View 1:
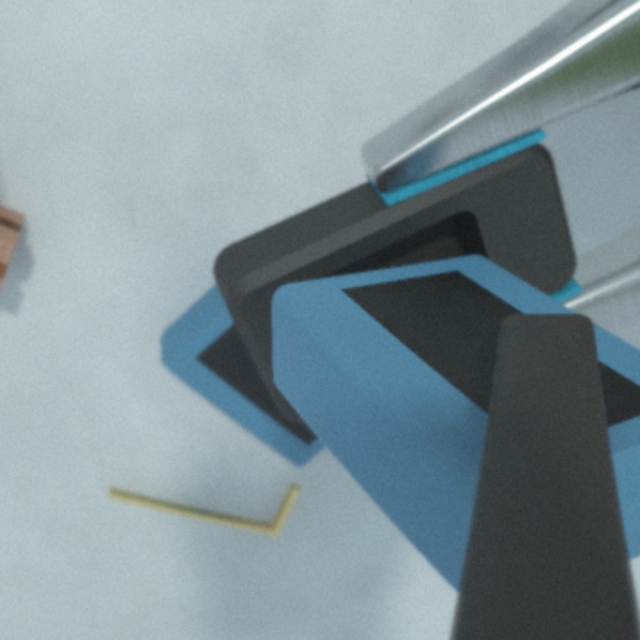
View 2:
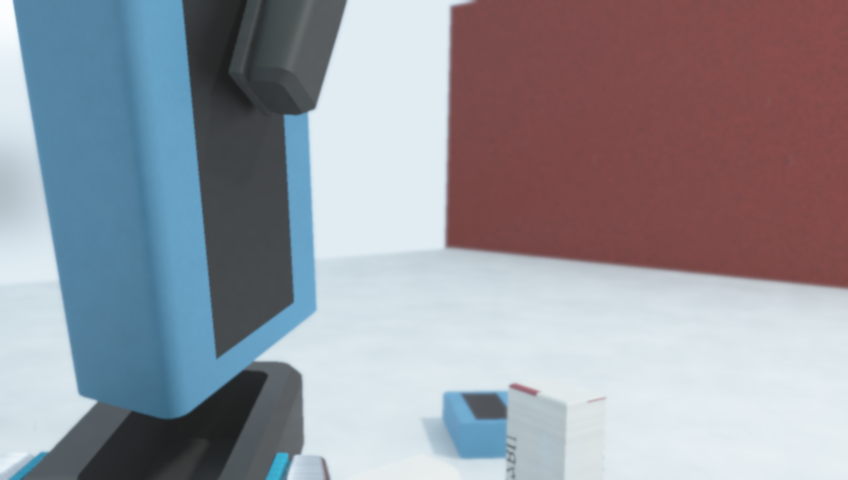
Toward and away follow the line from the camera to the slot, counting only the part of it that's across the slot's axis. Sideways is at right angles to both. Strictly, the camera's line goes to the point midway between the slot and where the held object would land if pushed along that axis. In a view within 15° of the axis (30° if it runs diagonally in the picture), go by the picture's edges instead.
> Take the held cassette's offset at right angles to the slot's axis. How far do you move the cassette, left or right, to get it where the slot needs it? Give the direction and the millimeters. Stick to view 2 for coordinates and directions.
4.6 mm left
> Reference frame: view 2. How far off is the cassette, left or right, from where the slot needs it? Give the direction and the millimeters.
4.6 mm right
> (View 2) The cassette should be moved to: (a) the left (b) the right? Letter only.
a
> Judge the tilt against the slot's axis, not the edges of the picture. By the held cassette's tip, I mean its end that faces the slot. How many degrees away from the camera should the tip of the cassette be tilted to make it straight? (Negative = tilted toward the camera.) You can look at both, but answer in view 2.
-7.0°
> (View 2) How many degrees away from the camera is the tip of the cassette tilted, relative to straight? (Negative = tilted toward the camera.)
7.0°
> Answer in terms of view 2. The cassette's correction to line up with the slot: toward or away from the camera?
Toward
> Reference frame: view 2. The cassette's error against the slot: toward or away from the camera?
Away
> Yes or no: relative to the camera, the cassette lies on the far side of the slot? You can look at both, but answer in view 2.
Yes
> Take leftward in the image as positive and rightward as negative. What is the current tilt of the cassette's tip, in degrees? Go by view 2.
-2.2°
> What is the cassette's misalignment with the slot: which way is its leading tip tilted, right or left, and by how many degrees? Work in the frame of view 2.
Right, 2.2 degrees
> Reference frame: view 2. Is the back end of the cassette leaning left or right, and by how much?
Left, 2.2°
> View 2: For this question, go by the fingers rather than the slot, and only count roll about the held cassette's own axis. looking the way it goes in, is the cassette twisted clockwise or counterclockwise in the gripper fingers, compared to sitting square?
clockwise
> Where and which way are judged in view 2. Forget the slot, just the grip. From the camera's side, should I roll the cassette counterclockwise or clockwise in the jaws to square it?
counterclockwise
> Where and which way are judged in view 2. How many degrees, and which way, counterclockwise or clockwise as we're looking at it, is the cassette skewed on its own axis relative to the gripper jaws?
7.2 degrees clockwise
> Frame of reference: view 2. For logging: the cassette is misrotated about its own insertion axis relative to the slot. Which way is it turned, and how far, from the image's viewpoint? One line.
clockwise 22.4 degrees
